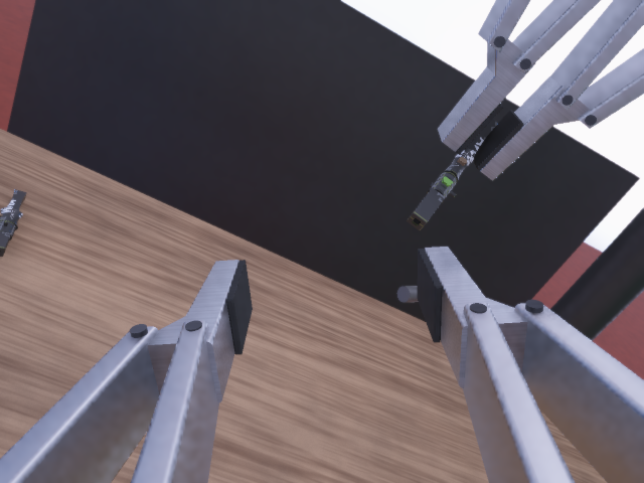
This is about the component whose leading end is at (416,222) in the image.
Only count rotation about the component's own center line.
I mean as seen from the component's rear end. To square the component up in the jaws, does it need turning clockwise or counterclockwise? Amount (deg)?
15.1° counterclockwise
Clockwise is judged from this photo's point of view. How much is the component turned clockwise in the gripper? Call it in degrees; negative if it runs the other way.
-15.1
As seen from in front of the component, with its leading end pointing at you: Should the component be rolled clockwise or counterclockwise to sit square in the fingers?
clockwise
